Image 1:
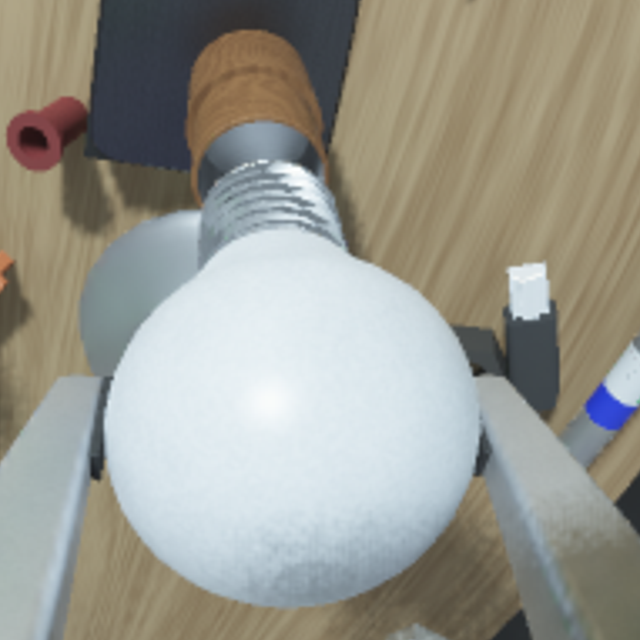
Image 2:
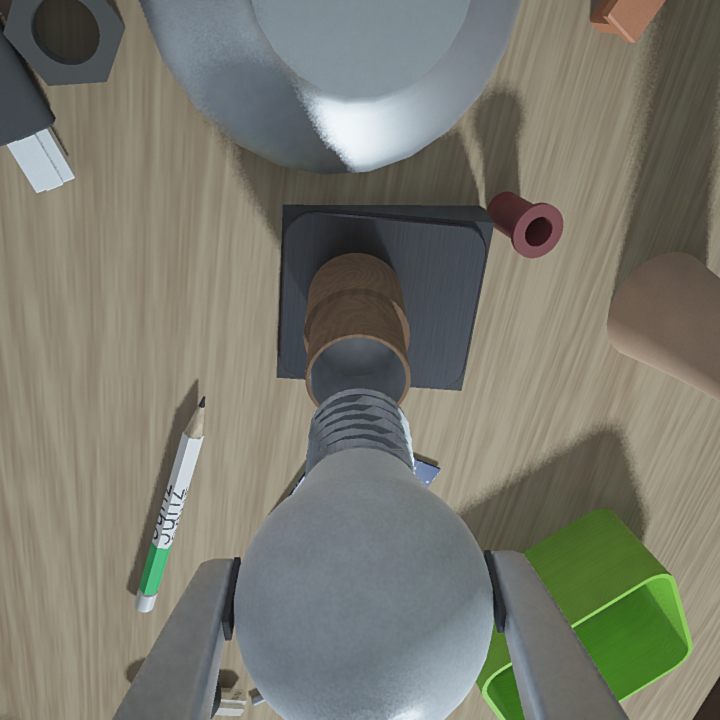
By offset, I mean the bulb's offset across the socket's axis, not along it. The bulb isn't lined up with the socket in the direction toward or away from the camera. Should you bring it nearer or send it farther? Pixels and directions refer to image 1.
Farther
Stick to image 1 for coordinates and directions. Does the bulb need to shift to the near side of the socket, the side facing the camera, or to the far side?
far
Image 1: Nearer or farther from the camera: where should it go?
farther
